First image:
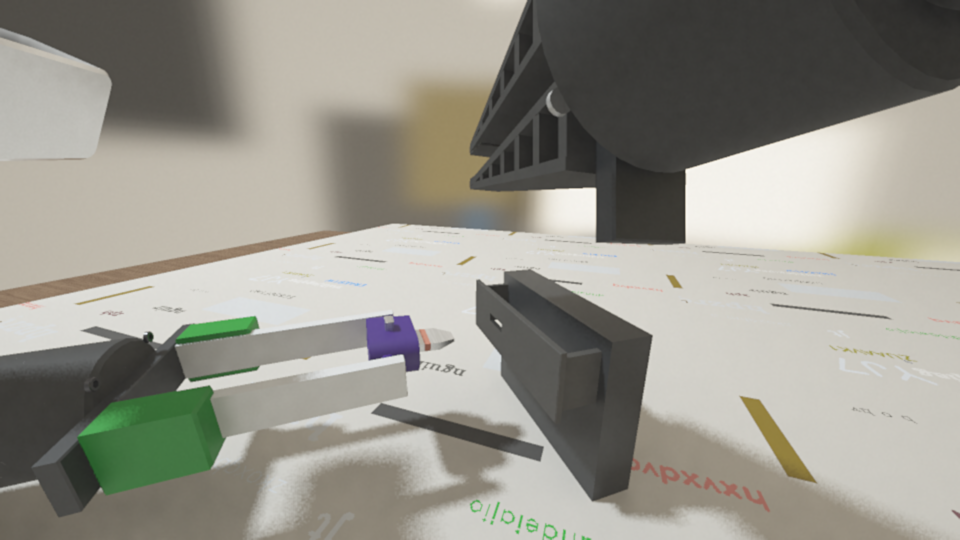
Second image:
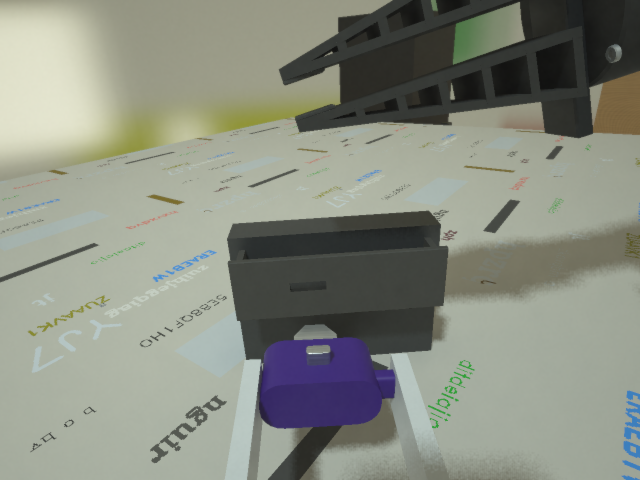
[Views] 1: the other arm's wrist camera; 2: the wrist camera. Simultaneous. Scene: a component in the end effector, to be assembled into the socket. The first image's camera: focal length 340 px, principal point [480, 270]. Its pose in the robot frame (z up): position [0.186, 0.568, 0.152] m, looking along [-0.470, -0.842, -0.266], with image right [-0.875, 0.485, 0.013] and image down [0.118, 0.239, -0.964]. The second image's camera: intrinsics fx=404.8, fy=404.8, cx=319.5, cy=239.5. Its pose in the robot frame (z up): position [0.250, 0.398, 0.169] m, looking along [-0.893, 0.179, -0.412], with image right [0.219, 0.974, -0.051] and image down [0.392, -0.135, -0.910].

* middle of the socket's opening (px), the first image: [495, 322]
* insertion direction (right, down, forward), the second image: [-0.05, -0.41, 0.91]
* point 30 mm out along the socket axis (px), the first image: [441, 329]
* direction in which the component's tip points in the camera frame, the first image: [0.94, -0.04, 0.34]
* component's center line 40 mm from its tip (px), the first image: [372, 345]
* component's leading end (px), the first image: [452, 336]
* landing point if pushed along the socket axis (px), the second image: [312, 294]
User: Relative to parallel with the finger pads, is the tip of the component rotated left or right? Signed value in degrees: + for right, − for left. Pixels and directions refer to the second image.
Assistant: -0.9
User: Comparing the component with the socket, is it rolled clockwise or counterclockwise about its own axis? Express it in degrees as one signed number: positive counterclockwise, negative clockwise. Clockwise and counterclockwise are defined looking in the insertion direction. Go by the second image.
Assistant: -2.2
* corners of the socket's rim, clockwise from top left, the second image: [289, 283], [326, 280], [326, 289], [290, 292]
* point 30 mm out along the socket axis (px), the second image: [310, 326]
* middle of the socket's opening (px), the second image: [308, 286]
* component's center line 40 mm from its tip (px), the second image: [320, 400]
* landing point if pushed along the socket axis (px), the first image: [496, 330]
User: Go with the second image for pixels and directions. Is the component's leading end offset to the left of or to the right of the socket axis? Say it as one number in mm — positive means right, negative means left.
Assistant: +2
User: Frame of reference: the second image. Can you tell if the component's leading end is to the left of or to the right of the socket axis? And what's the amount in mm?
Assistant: right, 2 mm
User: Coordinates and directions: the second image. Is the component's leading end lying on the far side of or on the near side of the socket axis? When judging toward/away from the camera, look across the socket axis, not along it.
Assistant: far side
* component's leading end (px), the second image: [314, 326]
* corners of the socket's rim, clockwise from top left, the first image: [490, 312], [501, 324], [501, 332], [490, 320]
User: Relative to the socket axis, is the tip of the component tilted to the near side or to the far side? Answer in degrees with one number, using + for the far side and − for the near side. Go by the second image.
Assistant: +2.5
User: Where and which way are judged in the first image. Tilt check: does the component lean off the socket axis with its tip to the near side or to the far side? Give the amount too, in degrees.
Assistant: far side, 1.6 deg
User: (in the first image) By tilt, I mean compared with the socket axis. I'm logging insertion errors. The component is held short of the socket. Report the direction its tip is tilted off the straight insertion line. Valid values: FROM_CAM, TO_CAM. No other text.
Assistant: FROM_CAM
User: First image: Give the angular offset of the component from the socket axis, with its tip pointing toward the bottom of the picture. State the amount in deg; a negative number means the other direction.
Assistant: +1.9
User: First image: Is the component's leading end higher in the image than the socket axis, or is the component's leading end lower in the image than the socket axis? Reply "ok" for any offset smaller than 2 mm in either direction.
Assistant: lower
